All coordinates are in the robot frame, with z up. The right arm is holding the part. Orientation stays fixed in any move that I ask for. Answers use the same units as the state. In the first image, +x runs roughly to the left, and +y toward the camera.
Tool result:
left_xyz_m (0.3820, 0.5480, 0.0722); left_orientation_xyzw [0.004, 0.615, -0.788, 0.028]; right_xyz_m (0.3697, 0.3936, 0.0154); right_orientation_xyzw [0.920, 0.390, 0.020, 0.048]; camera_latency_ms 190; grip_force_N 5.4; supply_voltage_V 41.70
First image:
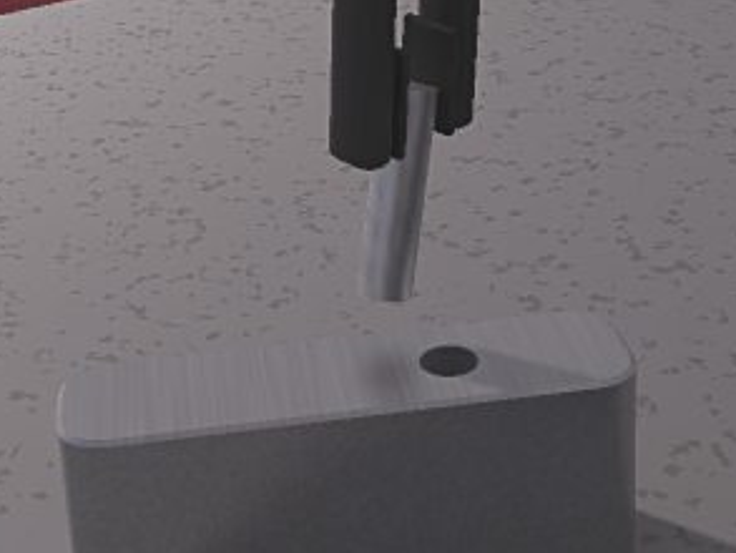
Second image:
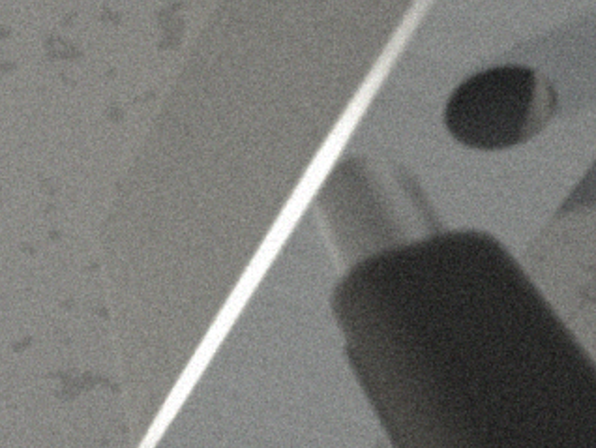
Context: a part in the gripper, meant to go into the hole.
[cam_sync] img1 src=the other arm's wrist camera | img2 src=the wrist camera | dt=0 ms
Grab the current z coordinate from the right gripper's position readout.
0.0154
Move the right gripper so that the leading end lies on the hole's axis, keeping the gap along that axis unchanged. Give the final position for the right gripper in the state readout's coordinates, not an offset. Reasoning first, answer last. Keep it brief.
Now at (0.3697, 0.3936, 0.0154)
Move by (-0.0090, 0.0091, 0.0000)
x: 0.3697 - 0.0090 = 0.3607
y: 0.3936 + 0.0091 = 0.4027
z: 0.0154 + 0.0000 = 0.0154
Answer: (0.3607, 0.4027, 0.0154)
